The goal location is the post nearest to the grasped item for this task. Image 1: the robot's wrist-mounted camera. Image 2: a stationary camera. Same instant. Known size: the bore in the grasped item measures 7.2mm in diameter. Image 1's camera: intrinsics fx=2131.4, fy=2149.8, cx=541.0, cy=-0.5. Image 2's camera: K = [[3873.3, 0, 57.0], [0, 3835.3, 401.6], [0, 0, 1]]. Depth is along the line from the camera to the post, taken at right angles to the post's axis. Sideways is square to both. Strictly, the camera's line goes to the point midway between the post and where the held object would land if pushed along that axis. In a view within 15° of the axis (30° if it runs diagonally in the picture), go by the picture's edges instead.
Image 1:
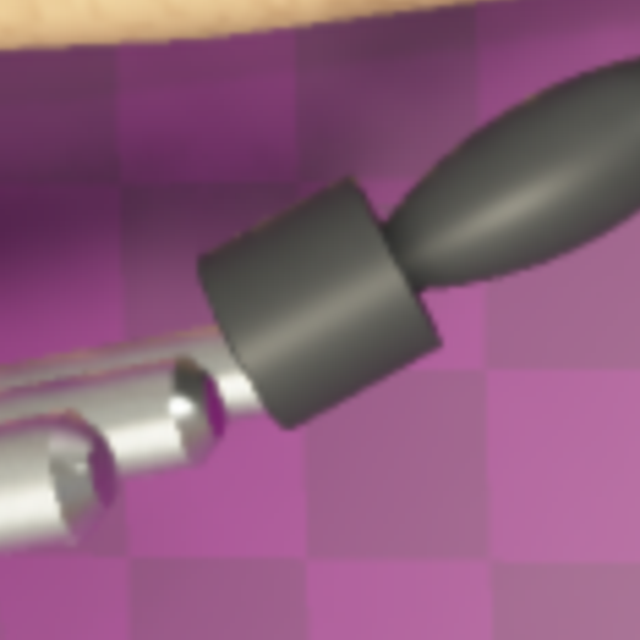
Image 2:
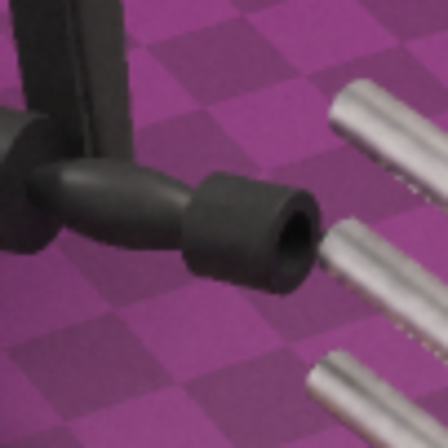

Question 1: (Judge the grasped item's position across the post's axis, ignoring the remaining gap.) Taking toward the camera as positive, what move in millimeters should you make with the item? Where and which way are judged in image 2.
-2 mm
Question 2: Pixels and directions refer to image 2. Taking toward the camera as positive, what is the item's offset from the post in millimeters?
2 mm
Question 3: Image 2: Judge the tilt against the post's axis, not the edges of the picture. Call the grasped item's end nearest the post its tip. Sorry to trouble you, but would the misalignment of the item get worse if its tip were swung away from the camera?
Yes
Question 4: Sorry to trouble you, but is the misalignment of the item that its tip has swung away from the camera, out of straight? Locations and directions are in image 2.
Yes
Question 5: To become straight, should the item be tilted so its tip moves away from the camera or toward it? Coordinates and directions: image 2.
It should be tilted so its tip moves toward the camera.
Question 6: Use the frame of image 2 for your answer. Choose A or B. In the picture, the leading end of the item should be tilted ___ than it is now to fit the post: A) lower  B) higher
A
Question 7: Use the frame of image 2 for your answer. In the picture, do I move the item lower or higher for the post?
Move it higher in the picture.
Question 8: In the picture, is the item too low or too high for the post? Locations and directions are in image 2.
It's too low in the picture.
